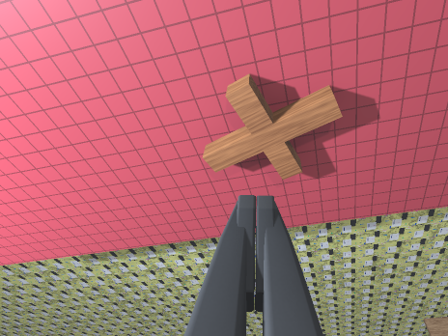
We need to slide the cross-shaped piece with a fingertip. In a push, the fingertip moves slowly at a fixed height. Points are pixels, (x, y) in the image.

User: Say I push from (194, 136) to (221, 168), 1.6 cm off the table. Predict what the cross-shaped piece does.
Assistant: It slides, and turns counterclockwise by about 25° (seen from above).
